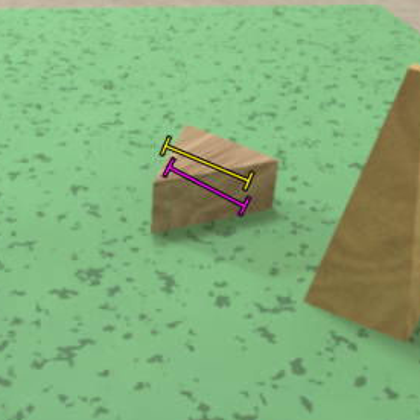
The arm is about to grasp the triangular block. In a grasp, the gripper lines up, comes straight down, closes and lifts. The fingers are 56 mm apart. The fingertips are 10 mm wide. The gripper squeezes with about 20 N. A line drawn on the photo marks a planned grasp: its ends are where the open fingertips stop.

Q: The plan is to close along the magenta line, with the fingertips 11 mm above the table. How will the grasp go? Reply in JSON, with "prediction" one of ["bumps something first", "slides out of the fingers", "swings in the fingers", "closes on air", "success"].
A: {"prediction": "success"}
